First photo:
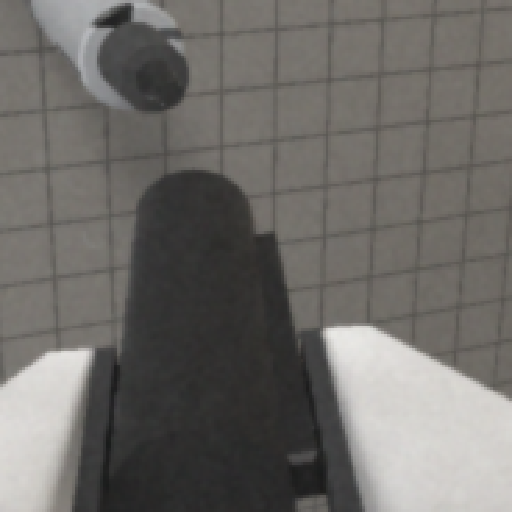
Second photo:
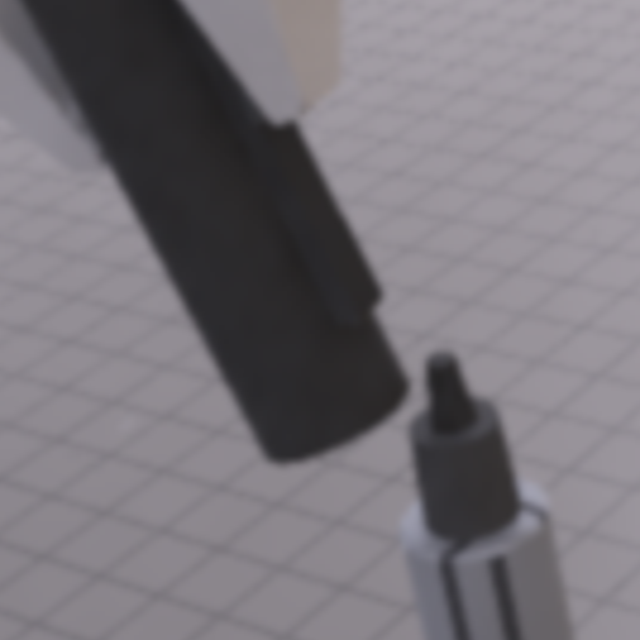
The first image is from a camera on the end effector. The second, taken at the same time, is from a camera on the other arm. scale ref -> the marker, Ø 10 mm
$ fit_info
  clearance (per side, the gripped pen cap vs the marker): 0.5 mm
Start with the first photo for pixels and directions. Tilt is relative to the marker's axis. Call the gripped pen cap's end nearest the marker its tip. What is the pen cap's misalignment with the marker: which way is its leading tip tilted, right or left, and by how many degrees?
Right, 17 degrees
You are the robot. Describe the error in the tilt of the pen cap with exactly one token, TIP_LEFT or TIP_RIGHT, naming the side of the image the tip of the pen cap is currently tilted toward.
TIP_RIGHT
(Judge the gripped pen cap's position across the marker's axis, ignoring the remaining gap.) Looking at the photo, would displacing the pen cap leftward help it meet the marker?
Yes
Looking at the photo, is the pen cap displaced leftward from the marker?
No
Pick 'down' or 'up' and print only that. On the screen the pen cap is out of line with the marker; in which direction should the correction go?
up
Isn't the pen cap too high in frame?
No
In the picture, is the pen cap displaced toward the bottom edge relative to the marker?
Yes
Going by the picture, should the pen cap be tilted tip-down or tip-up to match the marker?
tip-down
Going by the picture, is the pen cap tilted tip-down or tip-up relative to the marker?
tip-up
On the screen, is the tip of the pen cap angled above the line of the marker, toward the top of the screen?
Yes
